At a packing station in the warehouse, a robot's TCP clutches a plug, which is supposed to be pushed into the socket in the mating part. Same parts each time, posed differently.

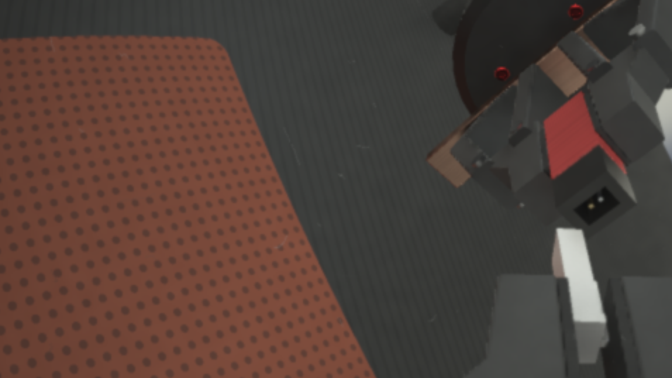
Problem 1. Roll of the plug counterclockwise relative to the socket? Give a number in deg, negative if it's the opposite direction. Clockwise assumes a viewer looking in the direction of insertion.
43
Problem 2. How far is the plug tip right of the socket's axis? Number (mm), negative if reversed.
-7.6
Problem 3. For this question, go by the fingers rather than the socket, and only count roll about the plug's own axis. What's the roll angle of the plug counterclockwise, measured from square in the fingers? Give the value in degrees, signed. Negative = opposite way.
-2
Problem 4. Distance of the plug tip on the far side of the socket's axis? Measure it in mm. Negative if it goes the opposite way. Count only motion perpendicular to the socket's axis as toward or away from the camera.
4.1

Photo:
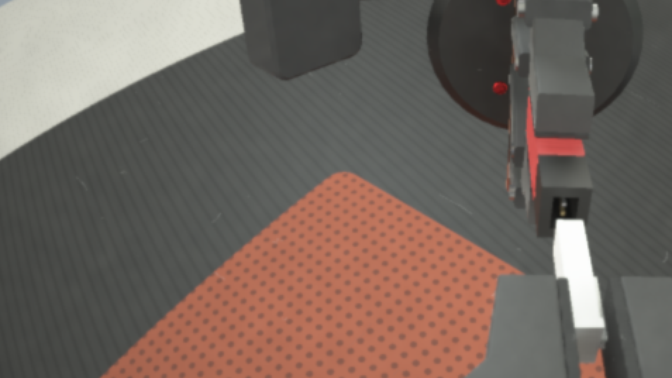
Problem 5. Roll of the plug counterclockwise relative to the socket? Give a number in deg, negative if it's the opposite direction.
0
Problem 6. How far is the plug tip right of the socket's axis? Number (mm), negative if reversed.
0.0
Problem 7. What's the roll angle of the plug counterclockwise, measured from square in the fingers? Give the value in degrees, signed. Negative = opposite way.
0
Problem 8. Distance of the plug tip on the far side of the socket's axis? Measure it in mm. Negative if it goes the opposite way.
0.0
